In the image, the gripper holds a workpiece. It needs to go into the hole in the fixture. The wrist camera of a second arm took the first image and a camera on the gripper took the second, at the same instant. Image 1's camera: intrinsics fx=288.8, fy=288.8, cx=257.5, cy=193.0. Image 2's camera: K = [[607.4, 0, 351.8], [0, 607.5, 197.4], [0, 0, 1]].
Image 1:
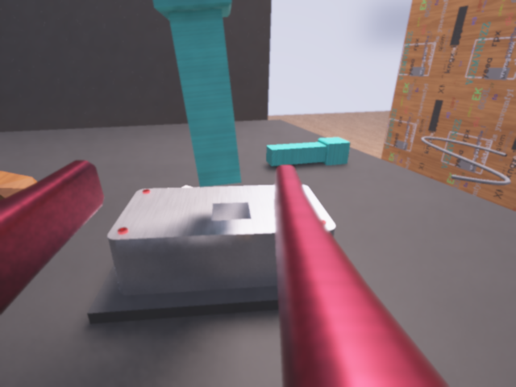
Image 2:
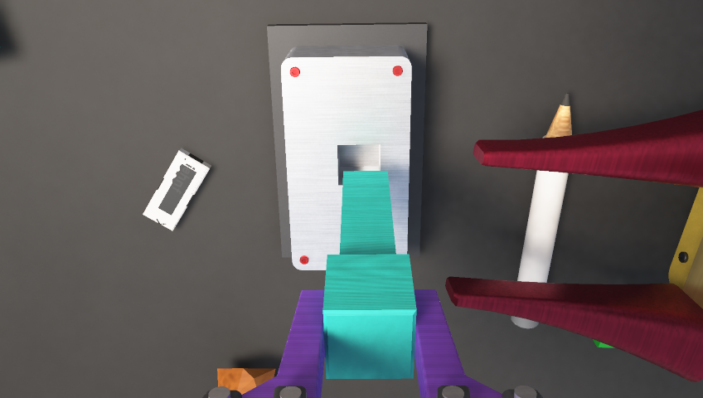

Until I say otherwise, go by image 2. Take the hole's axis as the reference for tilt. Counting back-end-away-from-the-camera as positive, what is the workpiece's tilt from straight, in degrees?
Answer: 5.8 degrees
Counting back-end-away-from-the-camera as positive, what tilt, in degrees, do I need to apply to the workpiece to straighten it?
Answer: -5.8 degrees
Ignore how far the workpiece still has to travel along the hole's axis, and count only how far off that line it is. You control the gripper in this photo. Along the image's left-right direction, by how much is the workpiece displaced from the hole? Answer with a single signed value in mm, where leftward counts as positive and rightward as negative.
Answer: -2.5 mm
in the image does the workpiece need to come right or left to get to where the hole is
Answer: left
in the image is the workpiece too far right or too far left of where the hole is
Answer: too far right
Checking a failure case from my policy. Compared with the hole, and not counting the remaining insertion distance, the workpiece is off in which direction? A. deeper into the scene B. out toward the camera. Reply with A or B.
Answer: A
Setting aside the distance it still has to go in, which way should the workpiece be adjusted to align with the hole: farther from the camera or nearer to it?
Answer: Nearer
